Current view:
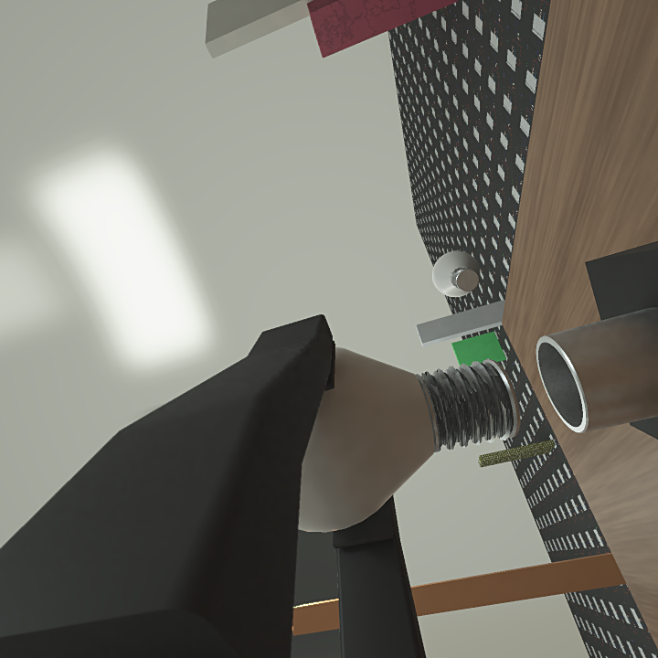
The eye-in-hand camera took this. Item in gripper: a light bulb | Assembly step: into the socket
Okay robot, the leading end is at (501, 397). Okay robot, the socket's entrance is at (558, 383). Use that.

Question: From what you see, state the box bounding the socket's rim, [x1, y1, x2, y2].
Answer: [538, 342, 582, 427]
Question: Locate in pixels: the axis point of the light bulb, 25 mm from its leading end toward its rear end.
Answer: (424, 412)
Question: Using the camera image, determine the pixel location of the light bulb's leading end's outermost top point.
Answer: (490, 361)
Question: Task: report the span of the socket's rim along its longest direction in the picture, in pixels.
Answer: 91 px
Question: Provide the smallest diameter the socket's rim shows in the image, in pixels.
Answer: 30 px
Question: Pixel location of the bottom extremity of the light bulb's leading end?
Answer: (513, 434)
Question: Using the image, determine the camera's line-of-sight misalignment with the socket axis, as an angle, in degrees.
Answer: 72.3°
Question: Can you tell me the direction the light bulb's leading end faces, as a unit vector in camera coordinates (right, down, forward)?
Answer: [0.98, -0.20, -0.02]
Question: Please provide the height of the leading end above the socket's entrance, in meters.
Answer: 0.017 m
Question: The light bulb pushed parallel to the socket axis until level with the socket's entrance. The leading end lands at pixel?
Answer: (557, 383)
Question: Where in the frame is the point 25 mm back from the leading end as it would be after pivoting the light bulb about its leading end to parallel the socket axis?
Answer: (424, 416)
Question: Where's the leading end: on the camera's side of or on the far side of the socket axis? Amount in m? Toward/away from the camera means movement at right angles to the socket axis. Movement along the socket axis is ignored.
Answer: 0.000 m
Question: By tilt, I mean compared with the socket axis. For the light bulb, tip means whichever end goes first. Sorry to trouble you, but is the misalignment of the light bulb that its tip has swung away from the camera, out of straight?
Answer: Yes
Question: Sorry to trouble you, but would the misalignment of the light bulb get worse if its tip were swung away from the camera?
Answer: Yes
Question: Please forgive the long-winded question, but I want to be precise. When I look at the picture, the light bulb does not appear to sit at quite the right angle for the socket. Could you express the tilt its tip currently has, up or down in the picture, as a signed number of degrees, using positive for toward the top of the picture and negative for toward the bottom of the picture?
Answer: -2.5°
